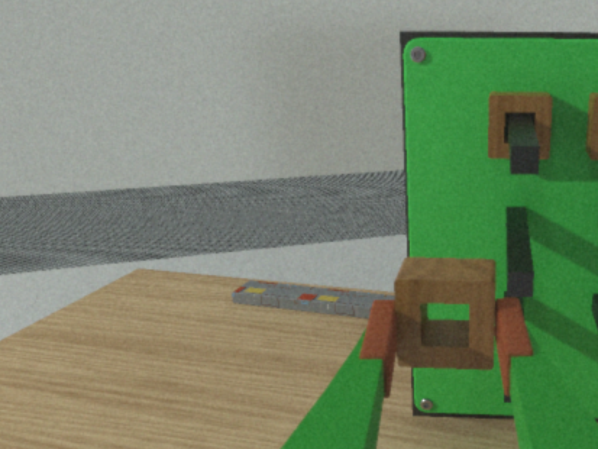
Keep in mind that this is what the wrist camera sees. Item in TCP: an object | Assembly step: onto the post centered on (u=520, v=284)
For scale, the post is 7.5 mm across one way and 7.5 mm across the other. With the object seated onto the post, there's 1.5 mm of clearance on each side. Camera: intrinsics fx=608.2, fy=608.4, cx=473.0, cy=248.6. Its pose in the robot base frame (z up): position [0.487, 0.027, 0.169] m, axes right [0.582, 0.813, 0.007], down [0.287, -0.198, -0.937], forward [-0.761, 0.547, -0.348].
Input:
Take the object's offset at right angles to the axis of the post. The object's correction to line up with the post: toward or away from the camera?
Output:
Away
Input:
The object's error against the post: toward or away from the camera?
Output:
Toward
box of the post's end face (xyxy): [506, 272, 534, 297]
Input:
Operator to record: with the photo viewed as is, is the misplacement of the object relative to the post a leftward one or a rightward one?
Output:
Leftward
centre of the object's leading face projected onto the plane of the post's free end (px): (457, 257)
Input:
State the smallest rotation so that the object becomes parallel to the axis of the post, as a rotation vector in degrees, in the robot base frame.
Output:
[0, 0, 0]
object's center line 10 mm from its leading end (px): (446, 319)
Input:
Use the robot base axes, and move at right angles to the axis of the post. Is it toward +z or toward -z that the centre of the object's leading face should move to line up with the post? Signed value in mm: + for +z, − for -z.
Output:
-8
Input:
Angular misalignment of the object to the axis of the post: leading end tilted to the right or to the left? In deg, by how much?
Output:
0°
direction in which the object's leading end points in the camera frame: [0.05, -0.35, 0.93]
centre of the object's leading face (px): (449, 299)
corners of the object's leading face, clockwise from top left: (403, 256), (496, 258), (494, 341), (406, 338)
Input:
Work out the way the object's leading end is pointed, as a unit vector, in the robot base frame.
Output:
[-0.78, 0.62, 0.01]
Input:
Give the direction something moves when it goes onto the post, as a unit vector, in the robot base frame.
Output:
[-0.79, 0.62, 0.00]
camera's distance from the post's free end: 17.3 cm
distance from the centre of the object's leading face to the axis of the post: 19 mm
